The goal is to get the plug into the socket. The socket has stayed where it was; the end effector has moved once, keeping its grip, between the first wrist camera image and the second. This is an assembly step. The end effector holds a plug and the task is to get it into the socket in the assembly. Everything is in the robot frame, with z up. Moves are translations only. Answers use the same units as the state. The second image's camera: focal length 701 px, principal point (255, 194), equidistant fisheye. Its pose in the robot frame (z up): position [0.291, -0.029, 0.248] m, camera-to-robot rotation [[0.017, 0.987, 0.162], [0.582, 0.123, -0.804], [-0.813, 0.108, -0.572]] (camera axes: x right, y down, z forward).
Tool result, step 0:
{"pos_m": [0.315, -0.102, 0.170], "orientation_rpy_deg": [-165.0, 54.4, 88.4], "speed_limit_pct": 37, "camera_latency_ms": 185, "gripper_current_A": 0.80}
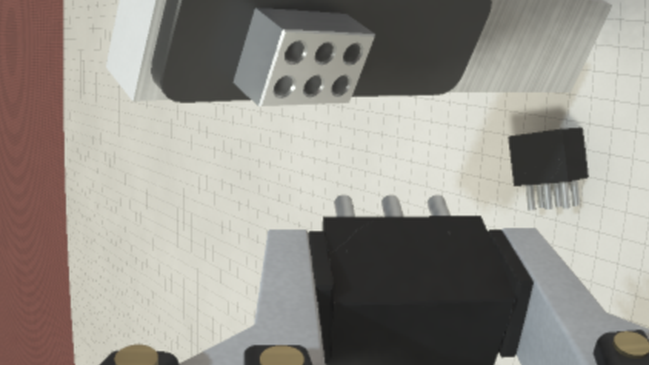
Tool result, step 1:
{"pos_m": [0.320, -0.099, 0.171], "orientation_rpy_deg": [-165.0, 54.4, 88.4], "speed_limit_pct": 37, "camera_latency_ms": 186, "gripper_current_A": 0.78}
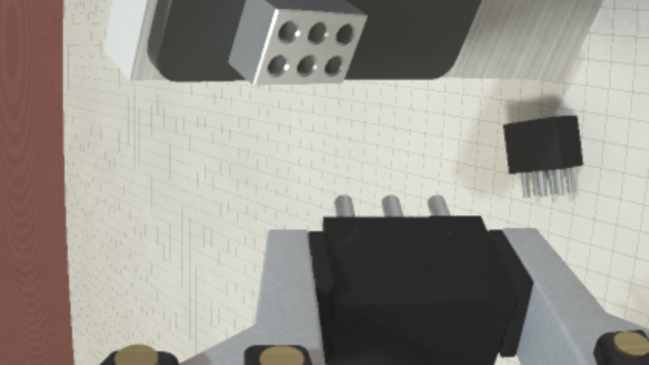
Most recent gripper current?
0.78 A
